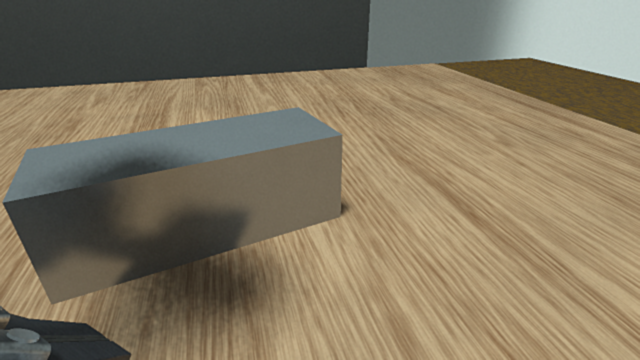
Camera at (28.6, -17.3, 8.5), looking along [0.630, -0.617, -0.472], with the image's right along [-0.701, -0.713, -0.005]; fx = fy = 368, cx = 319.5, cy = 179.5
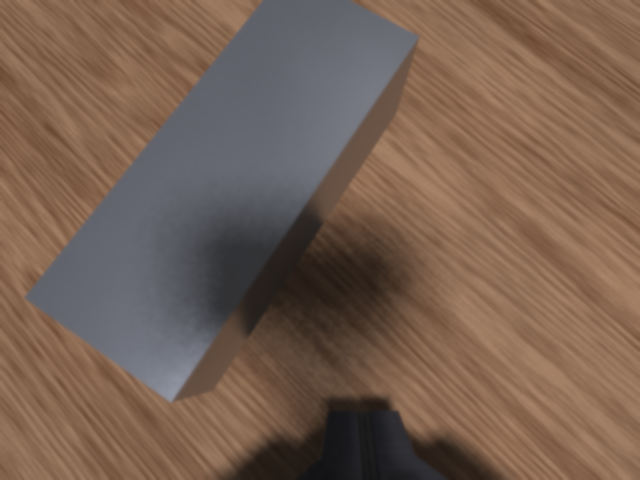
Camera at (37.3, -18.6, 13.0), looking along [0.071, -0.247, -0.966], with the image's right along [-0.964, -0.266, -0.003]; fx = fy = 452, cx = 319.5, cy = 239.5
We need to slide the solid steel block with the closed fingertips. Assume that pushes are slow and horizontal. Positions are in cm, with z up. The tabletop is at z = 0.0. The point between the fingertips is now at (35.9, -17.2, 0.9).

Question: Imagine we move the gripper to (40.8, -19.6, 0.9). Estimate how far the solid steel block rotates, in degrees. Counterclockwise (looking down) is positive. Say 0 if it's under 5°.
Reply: -24

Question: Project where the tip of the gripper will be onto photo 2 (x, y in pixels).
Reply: (205, 291)

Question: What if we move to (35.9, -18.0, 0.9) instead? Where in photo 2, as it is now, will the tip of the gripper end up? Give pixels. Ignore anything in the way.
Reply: (370, 399)

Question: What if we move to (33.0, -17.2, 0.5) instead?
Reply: (469, 463)
